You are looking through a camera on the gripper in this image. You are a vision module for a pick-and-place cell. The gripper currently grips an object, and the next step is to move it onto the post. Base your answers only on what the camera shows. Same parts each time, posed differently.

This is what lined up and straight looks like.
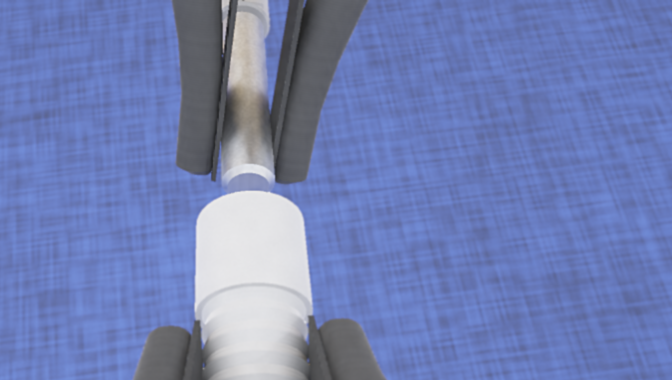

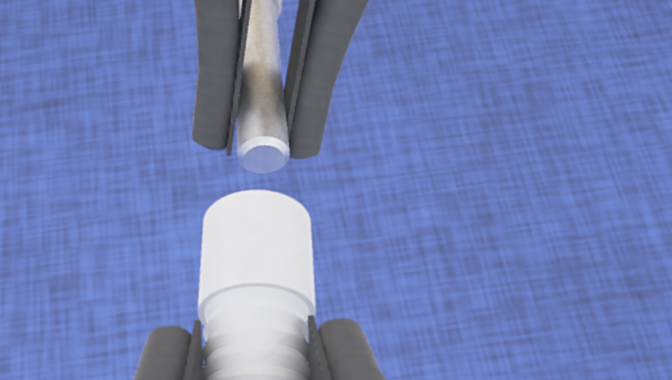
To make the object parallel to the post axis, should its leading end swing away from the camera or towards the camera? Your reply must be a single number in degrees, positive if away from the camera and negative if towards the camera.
0
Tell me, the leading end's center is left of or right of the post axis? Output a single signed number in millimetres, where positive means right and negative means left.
-2
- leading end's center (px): (256, 223)
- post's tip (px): (263, 159)

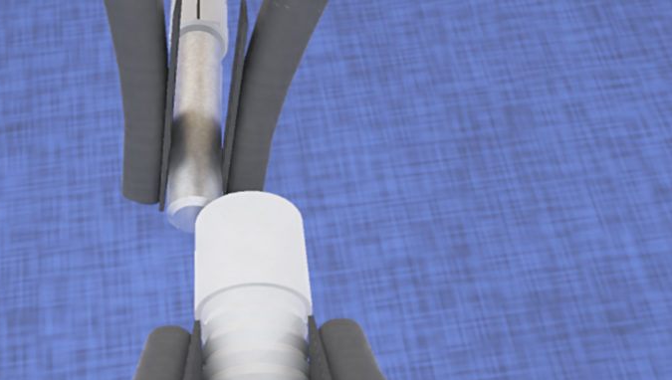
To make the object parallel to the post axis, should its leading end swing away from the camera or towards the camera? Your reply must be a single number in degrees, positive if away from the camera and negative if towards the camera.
0
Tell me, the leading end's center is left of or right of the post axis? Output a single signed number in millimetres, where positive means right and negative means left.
10
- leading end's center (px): (248, 225)
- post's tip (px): (194, 219)
